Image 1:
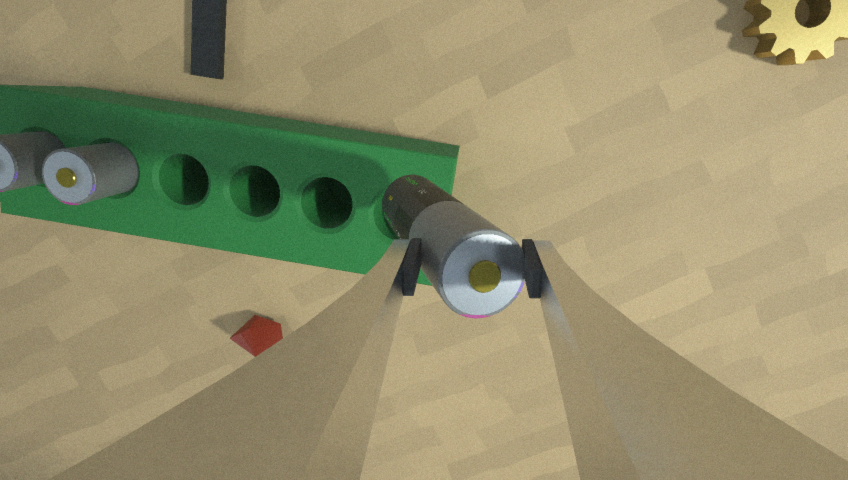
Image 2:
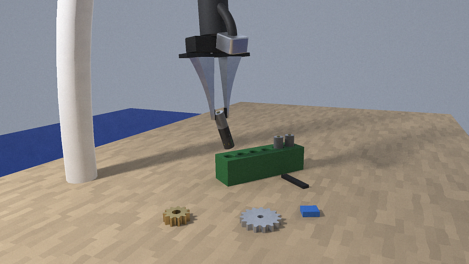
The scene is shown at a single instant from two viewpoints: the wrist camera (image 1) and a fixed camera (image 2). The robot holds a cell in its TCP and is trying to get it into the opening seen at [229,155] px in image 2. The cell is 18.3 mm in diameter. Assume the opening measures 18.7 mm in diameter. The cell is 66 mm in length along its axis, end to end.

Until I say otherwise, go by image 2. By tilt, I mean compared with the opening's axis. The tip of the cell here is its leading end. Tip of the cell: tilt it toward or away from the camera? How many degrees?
Toward, 11°
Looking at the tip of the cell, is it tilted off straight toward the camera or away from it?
Away
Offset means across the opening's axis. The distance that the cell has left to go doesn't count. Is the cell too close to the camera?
Yes.
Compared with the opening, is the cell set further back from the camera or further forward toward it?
Further forward
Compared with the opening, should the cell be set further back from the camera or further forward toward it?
Further back
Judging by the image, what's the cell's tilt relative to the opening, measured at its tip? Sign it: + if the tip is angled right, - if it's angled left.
16°
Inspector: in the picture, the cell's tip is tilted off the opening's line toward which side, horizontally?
Right
